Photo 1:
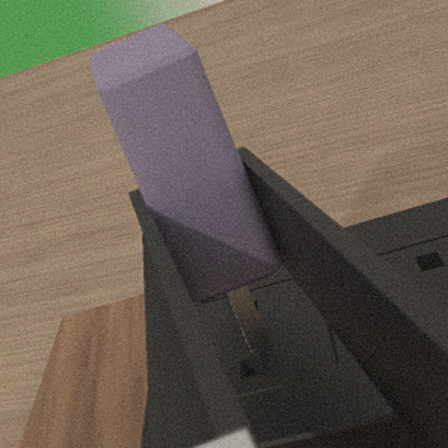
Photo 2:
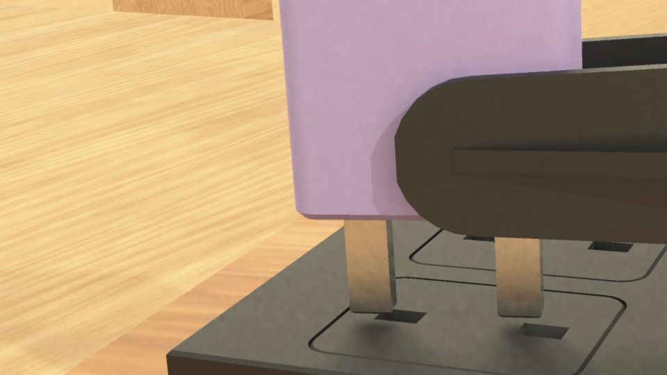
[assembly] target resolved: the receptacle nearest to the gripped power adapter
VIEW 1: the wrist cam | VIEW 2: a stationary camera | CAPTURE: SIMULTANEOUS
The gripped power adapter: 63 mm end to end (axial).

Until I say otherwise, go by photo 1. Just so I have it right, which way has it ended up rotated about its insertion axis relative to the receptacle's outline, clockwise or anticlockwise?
Anticlockwise

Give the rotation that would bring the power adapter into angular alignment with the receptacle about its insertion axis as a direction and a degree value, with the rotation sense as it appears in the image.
clockwise 11 deg

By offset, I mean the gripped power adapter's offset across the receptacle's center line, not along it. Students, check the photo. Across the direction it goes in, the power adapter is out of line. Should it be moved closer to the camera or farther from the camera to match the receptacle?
Closer

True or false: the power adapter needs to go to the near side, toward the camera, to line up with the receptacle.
True

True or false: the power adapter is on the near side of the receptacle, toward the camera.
False

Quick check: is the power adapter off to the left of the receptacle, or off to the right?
It's off to the right.

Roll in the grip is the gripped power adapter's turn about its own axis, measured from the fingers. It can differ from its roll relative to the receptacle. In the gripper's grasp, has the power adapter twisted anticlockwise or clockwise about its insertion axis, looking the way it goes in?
Clockwise
